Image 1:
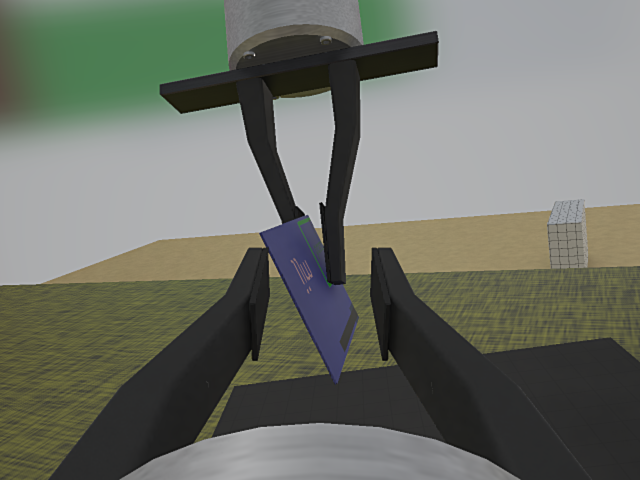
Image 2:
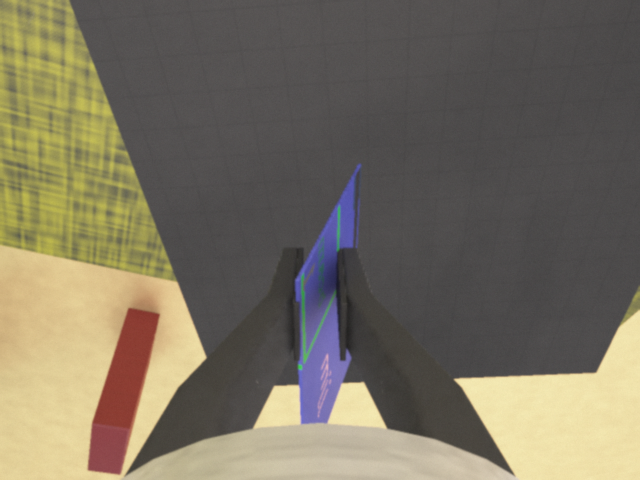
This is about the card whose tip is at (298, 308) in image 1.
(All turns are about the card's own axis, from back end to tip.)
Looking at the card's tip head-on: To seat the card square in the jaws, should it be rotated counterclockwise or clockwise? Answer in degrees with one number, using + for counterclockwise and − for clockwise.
-18.1
